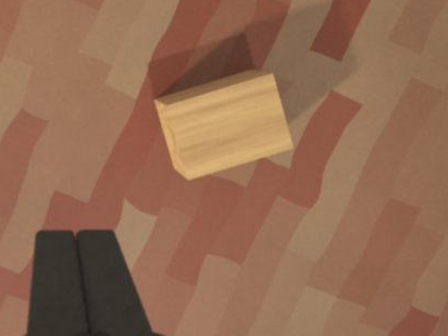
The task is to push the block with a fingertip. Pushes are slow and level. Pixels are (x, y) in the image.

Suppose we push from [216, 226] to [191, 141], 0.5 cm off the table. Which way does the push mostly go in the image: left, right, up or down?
up

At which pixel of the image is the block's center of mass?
[221, 122]

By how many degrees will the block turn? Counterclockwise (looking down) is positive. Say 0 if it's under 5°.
-31
